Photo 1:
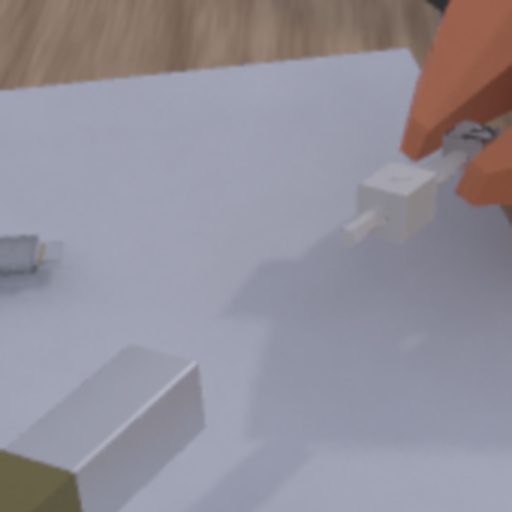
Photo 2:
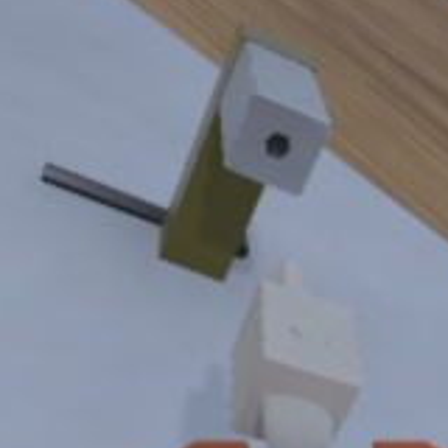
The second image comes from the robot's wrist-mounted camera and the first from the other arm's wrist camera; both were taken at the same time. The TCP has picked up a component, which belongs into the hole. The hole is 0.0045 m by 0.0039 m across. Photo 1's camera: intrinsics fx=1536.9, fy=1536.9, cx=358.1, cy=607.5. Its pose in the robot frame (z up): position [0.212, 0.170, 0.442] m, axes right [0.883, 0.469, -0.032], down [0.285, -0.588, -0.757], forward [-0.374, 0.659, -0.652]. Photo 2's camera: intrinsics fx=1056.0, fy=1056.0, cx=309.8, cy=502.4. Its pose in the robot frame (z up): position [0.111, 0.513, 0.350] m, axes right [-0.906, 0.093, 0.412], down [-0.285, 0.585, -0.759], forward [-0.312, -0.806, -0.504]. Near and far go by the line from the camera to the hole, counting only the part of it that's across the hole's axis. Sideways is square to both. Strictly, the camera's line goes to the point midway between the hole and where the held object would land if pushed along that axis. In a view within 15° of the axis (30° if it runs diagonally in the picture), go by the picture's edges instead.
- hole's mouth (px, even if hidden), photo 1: [168, 386]
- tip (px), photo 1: [347, 238]
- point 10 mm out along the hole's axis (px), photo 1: [200, 356]
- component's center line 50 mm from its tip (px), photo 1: [462, 154]
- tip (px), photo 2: [287, 273]
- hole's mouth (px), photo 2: [277, 145]
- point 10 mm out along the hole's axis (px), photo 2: [282, 166]
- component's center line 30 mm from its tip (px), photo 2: [297, 425]
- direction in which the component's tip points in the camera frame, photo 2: [-0.05, -0.64, 0.76]
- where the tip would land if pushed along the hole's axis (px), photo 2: [260, 130]
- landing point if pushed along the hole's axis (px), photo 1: [185, 384]

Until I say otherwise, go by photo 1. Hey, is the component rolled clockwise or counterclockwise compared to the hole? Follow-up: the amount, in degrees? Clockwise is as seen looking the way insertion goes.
counterclockwise, 3°

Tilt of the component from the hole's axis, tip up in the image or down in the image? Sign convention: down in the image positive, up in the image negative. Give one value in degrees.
-4

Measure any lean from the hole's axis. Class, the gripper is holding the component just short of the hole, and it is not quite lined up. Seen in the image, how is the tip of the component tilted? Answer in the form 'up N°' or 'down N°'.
up 4°

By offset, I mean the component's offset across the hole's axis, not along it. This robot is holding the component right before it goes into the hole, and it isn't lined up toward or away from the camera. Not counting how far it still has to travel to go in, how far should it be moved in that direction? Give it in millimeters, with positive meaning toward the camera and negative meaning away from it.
-3.3 mm

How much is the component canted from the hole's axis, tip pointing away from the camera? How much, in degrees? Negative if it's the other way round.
-3

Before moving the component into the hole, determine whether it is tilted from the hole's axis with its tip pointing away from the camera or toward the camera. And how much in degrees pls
toward, 3°
